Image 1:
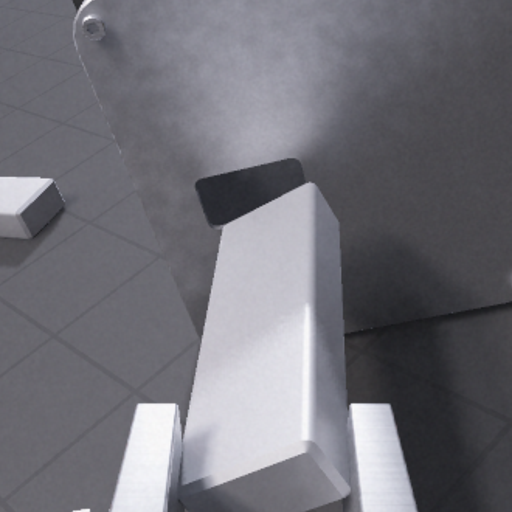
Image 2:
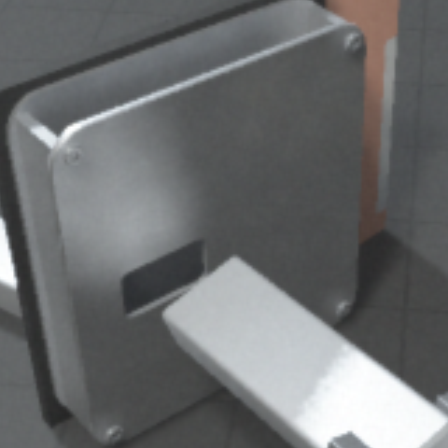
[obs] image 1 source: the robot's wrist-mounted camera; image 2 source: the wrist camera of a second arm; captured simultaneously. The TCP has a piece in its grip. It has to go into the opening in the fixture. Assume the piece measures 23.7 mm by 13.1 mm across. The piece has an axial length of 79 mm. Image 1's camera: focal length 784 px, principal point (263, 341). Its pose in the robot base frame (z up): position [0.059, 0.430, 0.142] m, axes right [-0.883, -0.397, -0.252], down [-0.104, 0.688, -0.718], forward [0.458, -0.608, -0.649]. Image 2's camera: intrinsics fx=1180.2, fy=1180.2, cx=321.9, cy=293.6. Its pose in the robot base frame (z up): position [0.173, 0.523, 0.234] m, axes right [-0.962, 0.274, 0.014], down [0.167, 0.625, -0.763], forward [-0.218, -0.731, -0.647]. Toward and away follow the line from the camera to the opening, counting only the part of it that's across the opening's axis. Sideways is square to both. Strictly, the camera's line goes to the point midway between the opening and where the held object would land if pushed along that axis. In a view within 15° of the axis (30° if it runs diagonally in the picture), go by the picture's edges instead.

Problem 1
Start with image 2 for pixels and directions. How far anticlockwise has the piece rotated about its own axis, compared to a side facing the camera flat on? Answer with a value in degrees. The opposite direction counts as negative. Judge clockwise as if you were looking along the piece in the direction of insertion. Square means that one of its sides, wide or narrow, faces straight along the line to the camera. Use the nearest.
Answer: -17
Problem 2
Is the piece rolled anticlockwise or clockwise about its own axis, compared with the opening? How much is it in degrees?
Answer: Anticlockwise, 17°
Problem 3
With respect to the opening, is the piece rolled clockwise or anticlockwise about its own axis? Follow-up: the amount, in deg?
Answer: Anticlockwise, 17°
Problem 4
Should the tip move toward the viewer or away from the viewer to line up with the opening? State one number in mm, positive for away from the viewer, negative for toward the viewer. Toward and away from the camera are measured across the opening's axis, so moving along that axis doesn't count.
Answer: -6
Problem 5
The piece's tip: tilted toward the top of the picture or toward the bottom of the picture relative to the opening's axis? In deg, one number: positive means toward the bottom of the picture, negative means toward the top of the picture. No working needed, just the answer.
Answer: 1
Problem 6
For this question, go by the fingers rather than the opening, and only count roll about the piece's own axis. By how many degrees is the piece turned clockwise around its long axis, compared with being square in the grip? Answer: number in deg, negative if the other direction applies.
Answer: -31
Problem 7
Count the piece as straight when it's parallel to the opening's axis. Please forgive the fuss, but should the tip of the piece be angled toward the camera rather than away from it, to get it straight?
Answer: Yes
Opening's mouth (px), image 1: (253, 195)
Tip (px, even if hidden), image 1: (280, 224)
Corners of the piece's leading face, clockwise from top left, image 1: (227, 226), (311, 184), (334, 222), (252, 262)
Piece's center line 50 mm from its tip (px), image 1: (270, 369)
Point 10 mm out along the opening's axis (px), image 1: (252, 219)
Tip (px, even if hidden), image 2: (205, 298)
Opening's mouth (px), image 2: (165, 278)
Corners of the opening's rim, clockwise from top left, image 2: (120, 276), (205, 235), (208, 280), (125, 321)
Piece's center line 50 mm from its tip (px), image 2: (332, 403)
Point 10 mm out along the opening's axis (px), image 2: (189, 298)
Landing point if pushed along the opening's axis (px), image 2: (185, 281)
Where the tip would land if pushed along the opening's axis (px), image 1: (280, 203)
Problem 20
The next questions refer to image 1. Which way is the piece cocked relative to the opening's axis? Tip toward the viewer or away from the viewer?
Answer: Away
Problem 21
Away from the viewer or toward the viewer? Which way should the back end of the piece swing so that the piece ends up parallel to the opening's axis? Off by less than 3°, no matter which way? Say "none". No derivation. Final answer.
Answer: Away
